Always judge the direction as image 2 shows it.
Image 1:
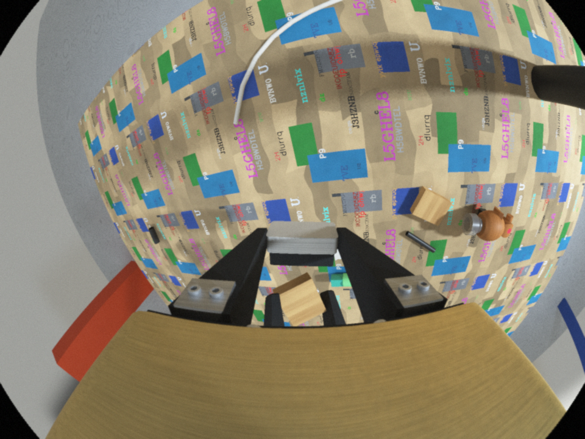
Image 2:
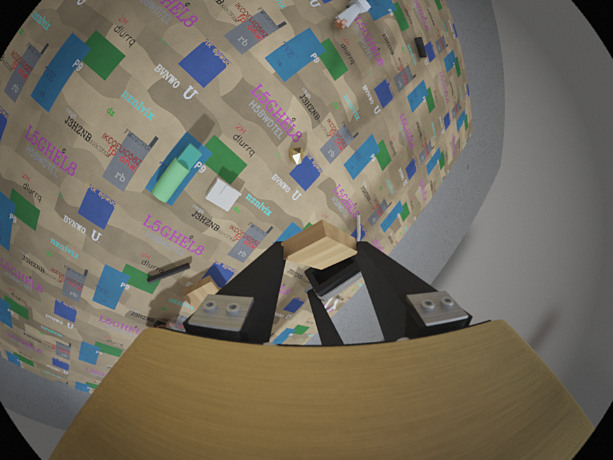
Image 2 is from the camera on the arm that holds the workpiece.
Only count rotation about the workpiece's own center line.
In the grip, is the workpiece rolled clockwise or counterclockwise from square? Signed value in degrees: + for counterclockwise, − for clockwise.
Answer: 14
